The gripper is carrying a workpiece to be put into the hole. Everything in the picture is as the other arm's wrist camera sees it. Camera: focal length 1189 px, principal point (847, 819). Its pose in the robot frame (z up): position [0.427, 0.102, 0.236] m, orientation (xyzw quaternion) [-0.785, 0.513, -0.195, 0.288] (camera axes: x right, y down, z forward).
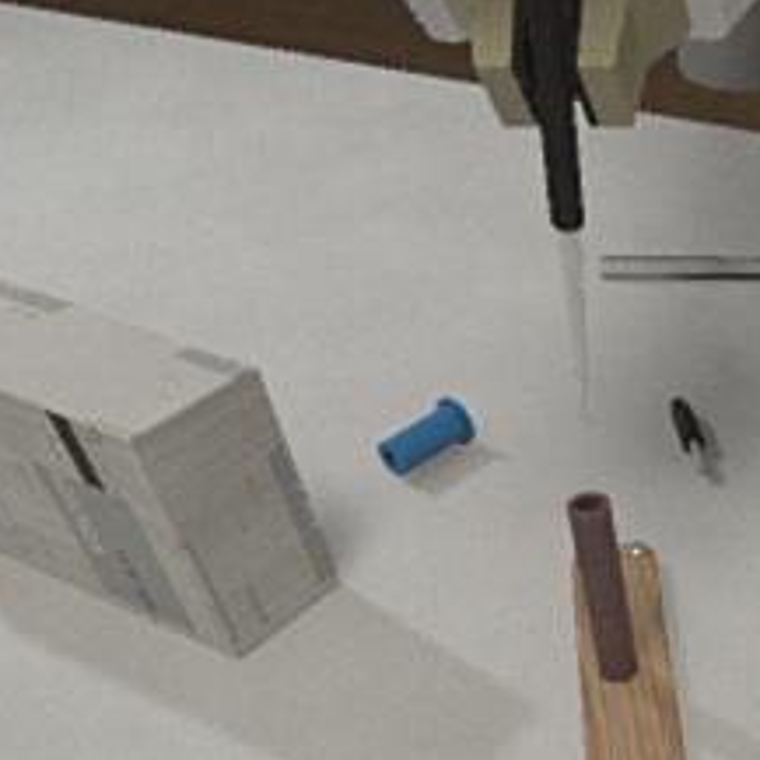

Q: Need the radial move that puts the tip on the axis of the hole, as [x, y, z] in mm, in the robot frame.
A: [-1.1, 2.9, 0.0]
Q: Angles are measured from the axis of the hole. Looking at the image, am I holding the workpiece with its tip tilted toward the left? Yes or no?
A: Yes
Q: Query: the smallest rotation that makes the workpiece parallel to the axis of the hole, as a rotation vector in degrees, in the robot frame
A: [-4, -1, 0]
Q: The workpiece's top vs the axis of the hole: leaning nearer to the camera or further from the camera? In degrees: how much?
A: Nearer, 1°
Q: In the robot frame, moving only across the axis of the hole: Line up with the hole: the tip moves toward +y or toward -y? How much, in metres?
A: +y, 0.0029 m
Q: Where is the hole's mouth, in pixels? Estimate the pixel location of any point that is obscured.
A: (588, 503)
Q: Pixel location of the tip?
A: (587, 424)
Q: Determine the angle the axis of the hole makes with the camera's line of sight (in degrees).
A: 56°
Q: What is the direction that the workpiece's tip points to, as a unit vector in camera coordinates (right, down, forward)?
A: [-0.08, 0.64, 0.76]
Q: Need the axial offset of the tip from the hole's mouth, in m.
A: 0.0221 m
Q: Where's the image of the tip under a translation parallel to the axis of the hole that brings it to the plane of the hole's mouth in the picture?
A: (600, 504)
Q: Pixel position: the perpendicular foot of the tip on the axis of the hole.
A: (573, 424)
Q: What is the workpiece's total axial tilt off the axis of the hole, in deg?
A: 4°
